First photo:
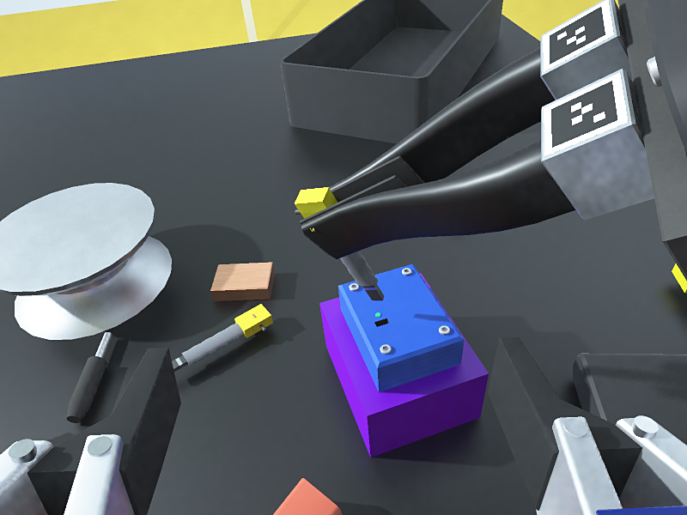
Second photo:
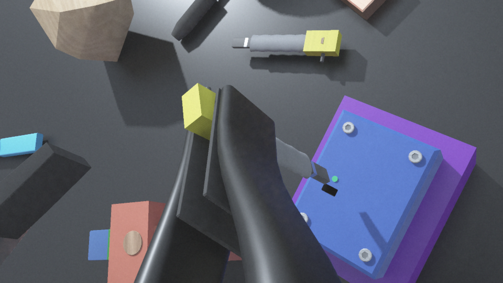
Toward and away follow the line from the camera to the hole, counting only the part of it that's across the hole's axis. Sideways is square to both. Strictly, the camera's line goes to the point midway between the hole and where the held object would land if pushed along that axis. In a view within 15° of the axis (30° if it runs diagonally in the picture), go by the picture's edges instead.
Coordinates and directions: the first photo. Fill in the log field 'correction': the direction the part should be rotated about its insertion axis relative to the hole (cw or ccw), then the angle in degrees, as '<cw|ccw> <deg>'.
ccw 39.3
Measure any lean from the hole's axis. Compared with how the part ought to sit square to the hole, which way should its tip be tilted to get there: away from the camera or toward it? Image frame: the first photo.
Toward it
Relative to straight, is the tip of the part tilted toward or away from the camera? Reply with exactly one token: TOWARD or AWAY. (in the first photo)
AWAY
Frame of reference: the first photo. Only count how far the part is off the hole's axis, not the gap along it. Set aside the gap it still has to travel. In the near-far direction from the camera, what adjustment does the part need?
Move it nearer the camera.
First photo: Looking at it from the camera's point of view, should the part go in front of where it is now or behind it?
front
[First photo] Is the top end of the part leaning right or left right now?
Left
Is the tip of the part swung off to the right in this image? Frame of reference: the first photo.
Yes.
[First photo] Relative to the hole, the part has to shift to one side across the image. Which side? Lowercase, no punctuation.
right
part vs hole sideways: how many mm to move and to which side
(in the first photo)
1.0 mm, right
